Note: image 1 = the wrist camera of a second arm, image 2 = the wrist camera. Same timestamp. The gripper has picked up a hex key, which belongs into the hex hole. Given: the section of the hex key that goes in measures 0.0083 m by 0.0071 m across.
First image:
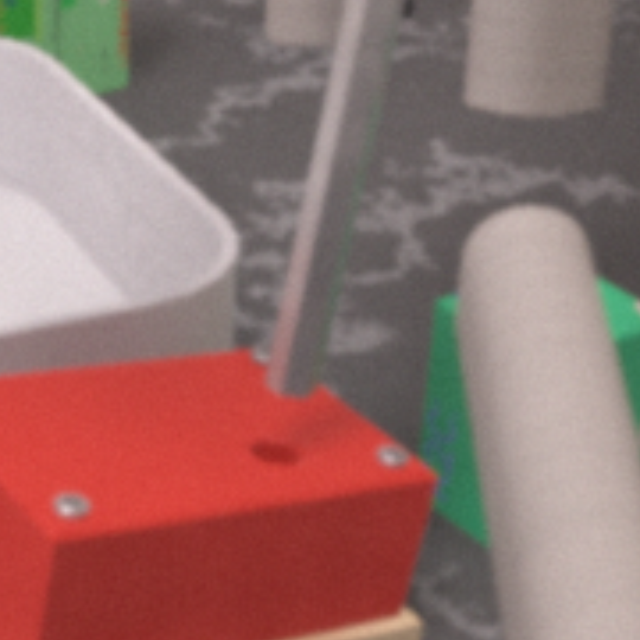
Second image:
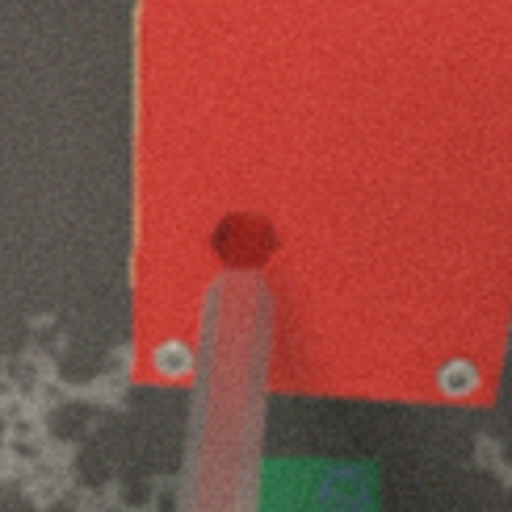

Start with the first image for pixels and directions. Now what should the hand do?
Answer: It's lined up and straight, so guide it straight in.
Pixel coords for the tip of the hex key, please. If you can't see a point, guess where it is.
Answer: (290, 389)
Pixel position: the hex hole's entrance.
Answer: (277, 450)
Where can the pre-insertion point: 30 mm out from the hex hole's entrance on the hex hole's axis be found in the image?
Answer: (316, 274)
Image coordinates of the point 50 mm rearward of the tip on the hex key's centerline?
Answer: (358, 80)
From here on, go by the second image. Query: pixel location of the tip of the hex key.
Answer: (239, 293)
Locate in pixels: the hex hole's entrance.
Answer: (244, 244)
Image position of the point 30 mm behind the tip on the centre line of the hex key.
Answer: (223, 450)
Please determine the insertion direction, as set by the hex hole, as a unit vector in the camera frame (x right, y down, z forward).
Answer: [0.11, -0.72, 0.68]
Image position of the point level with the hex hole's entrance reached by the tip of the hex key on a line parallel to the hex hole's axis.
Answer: (245, 244)
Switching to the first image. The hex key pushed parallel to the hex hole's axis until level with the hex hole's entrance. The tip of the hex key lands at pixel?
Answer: (277, 450)
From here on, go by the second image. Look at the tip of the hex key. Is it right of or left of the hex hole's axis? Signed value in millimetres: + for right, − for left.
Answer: 0.1
